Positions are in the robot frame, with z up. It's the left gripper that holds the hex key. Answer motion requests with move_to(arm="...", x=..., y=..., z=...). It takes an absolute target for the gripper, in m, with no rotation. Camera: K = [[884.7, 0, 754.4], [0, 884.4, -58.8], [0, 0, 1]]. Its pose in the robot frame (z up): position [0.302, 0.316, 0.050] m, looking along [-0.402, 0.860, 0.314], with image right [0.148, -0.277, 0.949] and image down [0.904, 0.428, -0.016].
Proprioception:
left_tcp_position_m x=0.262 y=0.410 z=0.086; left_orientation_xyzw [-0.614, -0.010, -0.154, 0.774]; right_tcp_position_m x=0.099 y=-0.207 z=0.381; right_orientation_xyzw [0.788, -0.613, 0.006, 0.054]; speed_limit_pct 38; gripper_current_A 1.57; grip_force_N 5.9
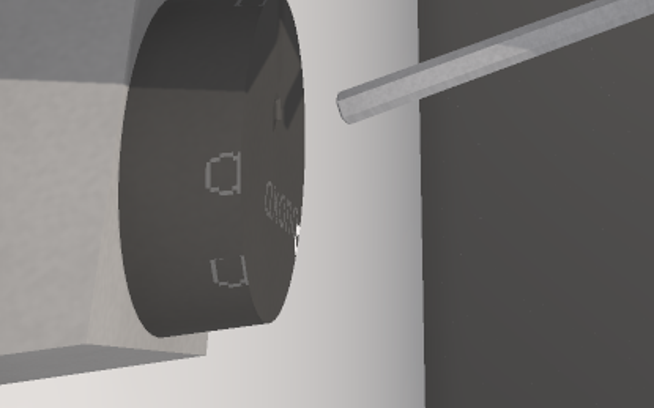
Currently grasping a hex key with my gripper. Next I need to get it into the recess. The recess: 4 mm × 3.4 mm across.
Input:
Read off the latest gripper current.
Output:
1.57 A

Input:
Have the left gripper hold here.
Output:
move_to(arm="left", x=0.262, y=0.410, z=0.086)

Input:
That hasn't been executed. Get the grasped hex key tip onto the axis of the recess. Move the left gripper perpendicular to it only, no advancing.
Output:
move_to(arm="left", x=0.262, y=0.410, z=0.086)
